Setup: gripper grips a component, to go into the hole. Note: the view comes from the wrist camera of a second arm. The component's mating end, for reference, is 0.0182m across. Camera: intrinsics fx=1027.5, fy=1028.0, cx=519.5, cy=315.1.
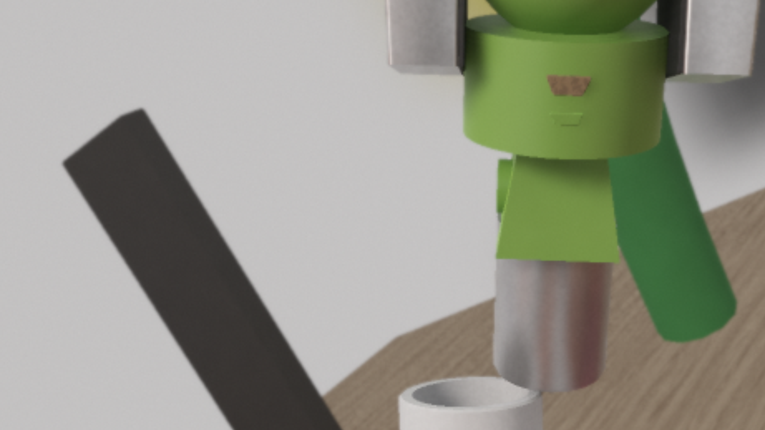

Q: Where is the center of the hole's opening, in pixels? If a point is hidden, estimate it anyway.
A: [470, 392]
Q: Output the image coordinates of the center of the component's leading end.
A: [549, 367]
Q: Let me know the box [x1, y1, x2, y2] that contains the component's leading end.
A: [496, 344, 602, 392]
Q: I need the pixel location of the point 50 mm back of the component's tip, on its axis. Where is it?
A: [565, 54]
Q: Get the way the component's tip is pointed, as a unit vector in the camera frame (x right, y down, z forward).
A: [-0.03, 0.91, 0.40]
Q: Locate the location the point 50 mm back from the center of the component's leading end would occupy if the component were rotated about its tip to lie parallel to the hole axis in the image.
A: [541, 51]
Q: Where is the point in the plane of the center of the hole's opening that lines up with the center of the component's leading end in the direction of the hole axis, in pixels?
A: [549, 383]
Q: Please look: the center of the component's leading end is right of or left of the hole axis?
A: right
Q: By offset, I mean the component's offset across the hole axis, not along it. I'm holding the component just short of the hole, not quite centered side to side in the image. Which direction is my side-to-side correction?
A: Leftward.
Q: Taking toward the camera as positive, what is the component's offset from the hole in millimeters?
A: -4.6 mm
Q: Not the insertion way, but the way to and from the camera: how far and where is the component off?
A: 4.6 mm too far from the camera
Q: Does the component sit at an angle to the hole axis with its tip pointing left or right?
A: left
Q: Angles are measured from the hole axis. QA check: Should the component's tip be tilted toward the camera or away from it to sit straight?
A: The tip should be tilted 15° toward the camera.
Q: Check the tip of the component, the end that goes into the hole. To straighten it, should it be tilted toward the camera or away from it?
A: Toward the camera
